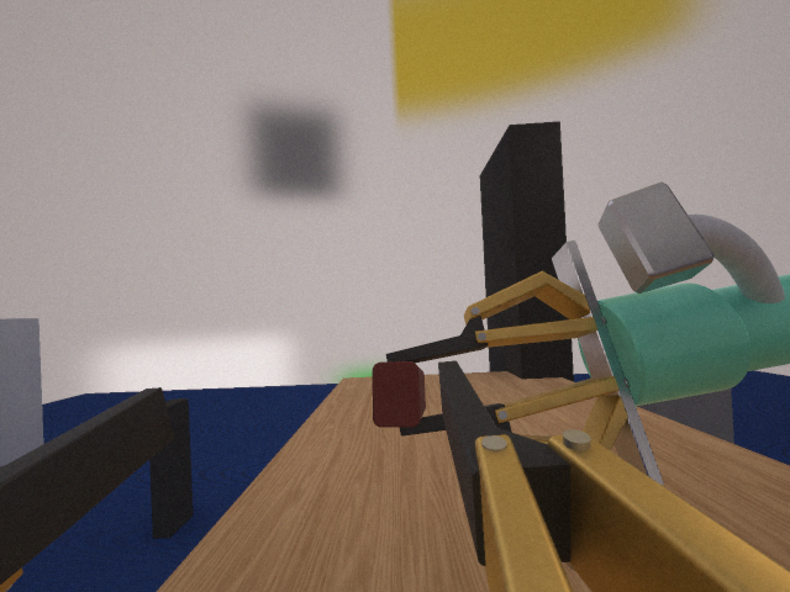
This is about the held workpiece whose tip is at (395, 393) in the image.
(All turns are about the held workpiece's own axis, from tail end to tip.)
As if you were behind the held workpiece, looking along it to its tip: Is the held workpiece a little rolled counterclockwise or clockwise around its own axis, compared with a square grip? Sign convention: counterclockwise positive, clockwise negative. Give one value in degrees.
10
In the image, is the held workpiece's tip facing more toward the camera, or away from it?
toward
